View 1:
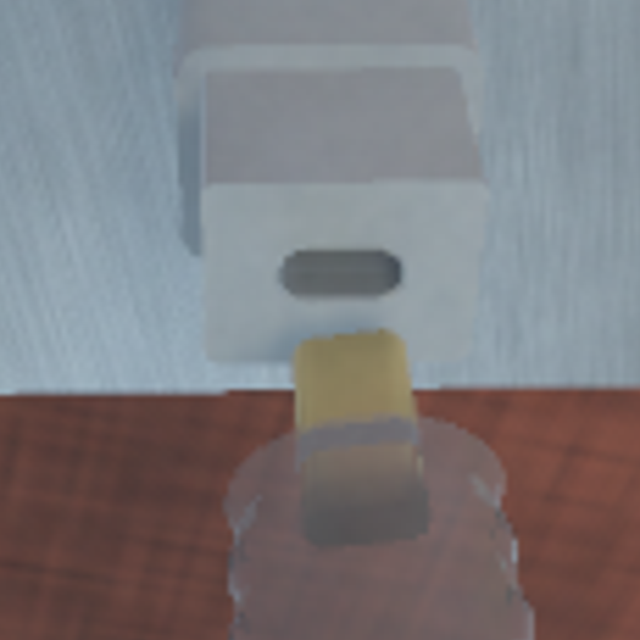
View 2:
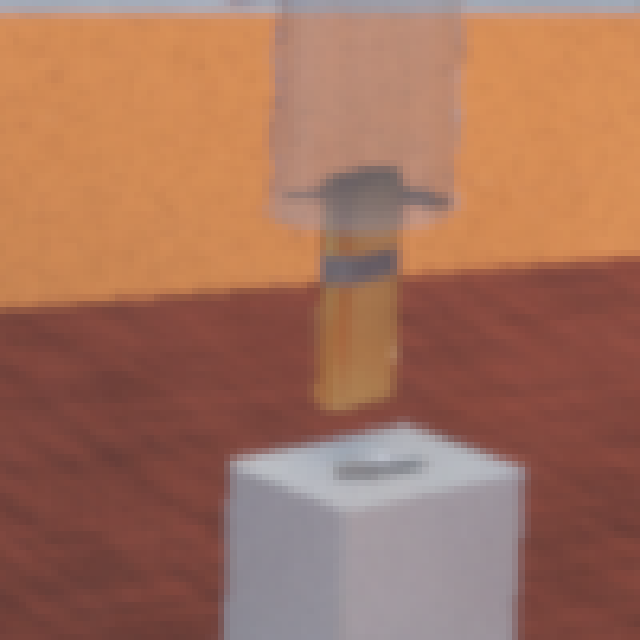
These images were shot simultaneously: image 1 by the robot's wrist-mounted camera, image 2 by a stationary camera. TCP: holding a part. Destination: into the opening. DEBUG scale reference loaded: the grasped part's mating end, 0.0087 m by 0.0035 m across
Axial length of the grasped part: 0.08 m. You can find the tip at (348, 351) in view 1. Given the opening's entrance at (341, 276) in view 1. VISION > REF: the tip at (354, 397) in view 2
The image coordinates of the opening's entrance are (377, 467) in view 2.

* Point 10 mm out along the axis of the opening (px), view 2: (382, 357)
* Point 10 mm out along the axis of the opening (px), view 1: (350, 353)
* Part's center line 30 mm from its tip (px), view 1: (378, 629)
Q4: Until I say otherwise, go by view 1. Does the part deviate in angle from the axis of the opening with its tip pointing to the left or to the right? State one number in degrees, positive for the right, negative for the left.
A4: 0
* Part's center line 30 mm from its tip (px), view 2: (369, 60)
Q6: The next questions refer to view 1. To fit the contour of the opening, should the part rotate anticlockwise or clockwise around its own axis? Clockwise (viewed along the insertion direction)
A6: Clockwise
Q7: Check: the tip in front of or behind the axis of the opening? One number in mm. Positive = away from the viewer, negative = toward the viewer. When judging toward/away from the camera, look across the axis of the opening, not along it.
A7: 3.1
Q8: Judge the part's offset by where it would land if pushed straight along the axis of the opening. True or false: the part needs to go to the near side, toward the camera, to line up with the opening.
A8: True
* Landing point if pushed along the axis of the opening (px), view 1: (343, 310)
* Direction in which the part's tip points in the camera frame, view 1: [-0.02, -0.71, 0.70]
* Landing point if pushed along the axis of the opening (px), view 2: (351, 458)
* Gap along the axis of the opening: 5.6 mm
